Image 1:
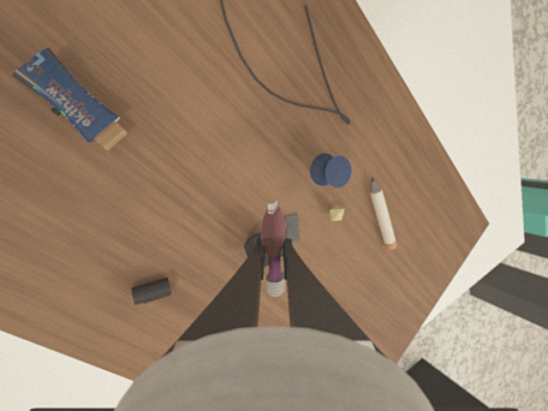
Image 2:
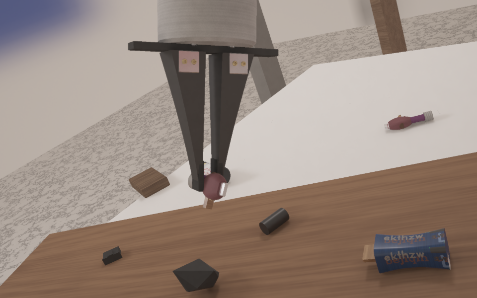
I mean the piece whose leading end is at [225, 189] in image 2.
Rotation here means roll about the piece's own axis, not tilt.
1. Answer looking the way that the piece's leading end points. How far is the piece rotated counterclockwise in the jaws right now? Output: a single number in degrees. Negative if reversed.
16
